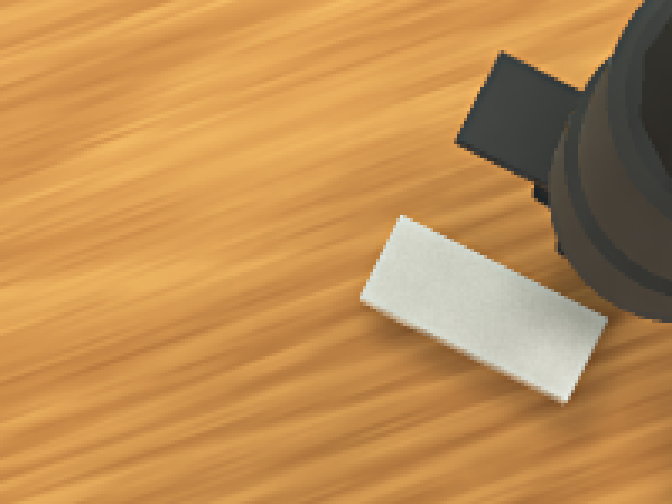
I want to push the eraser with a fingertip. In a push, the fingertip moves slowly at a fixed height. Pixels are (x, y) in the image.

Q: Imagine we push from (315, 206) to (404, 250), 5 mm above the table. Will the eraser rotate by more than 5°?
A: No
